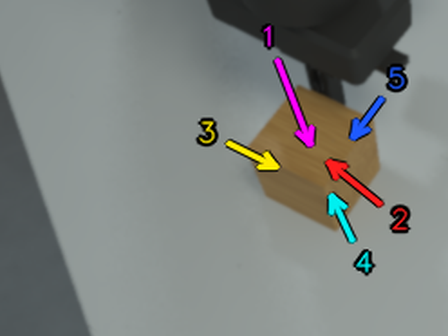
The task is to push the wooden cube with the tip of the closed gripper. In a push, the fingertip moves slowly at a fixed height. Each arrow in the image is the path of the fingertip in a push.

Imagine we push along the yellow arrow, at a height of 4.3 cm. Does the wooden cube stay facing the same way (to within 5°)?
No
